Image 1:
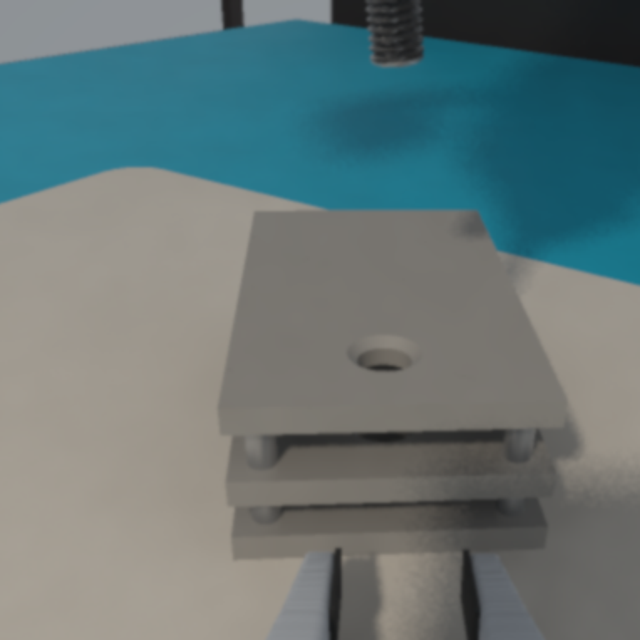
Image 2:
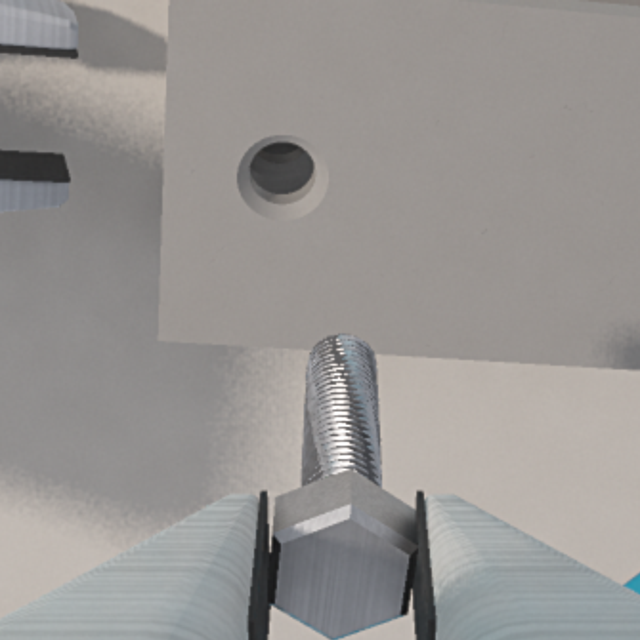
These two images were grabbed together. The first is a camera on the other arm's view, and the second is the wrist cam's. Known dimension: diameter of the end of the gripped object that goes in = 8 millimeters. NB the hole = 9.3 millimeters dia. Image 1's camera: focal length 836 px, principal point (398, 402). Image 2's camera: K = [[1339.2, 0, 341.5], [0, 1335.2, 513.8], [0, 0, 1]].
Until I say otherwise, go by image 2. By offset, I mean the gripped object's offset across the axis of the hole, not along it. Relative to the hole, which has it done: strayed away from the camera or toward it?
away

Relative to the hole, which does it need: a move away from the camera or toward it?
toward

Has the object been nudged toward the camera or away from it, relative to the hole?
Away from it

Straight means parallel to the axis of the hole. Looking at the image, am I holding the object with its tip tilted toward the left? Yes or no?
No

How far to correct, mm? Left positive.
5 mm

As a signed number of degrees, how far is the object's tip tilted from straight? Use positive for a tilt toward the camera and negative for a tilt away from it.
-7°
